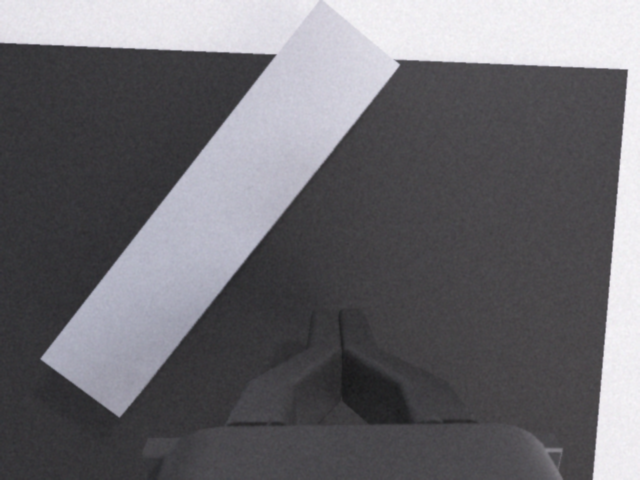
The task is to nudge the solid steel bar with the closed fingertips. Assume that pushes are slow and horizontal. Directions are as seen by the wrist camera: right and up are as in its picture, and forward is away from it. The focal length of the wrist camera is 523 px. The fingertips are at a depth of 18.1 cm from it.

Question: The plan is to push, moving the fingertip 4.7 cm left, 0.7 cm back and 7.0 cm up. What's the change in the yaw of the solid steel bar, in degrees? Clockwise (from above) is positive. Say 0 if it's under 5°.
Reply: -33
